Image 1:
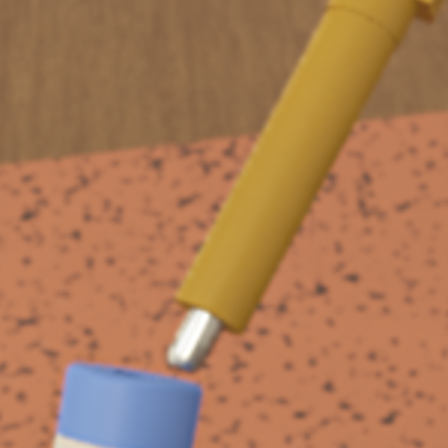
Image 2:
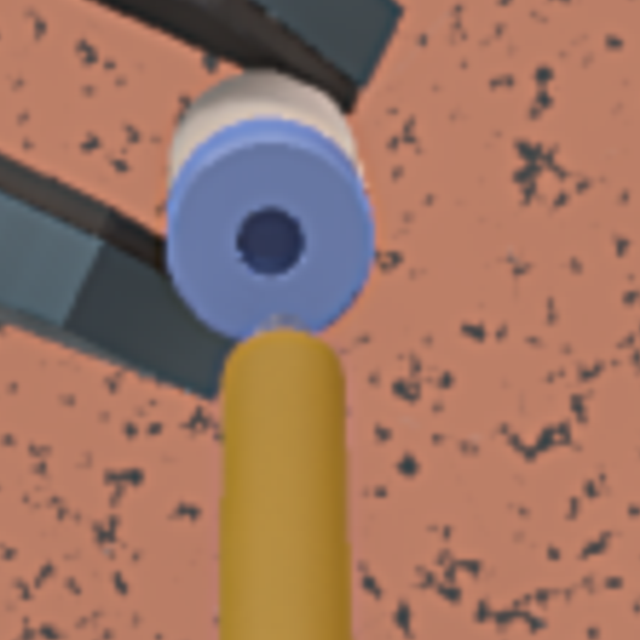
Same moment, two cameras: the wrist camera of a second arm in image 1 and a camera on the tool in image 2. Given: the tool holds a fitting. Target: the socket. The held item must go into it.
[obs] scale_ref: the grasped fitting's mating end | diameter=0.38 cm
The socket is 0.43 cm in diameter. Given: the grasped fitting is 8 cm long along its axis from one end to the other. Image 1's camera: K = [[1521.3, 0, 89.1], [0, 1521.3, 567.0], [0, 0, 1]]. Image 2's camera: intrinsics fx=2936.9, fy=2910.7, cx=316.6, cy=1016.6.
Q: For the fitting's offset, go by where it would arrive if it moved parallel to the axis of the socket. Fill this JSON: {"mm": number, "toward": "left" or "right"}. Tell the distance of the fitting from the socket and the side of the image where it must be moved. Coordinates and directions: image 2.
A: {"mm": 0.8, "toward": "left"}

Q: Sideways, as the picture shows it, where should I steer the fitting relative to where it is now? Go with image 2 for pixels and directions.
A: Further left

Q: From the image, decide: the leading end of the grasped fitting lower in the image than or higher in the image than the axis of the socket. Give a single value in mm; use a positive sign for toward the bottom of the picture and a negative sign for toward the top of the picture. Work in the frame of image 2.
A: 5.2

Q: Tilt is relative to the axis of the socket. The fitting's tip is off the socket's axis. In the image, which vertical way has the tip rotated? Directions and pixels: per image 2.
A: Up

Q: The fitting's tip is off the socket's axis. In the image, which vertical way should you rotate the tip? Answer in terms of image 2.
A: Down

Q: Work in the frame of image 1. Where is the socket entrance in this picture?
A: [136, 375]

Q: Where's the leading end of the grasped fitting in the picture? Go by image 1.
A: [181, 368]

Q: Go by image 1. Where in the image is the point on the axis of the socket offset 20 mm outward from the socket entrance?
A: [173, 159]

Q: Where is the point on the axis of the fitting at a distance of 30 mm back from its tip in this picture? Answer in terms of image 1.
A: [329, 90]

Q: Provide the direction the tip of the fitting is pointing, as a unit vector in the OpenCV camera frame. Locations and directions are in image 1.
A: [-0.47, 0.88, 0.05]

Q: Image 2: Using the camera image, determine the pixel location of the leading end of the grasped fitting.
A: [283, 330]

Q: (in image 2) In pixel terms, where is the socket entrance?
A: [270, 242]

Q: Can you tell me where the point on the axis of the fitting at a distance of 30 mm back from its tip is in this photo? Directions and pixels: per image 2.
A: [285, 634]

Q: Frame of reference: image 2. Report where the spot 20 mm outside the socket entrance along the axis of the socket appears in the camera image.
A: [278, 317]

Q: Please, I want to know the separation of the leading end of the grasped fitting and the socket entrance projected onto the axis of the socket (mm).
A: 1.1 mm

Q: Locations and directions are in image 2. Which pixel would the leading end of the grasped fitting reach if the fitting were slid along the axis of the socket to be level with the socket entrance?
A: [283, 326]

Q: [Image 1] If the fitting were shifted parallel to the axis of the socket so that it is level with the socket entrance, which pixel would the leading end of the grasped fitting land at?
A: [179, 379]
